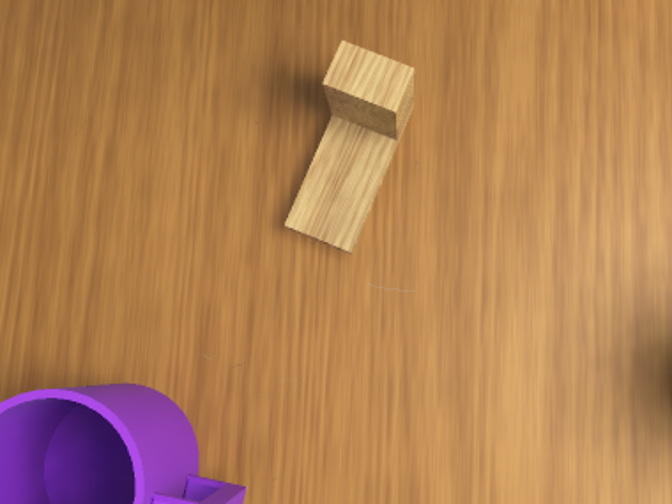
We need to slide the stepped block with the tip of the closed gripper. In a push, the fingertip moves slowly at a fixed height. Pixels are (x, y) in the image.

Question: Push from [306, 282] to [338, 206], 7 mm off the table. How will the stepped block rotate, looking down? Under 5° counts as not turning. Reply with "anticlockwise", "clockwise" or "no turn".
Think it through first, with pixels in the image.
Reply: In the image, it goes mostly up.
The center of mass is at [362, 123]. Projected to the push's height, it's at [364, 132].
The push's line passes through the center of mass.
Pushing up, through the center of mass, slides it with almost no turn.
Answer: no turn
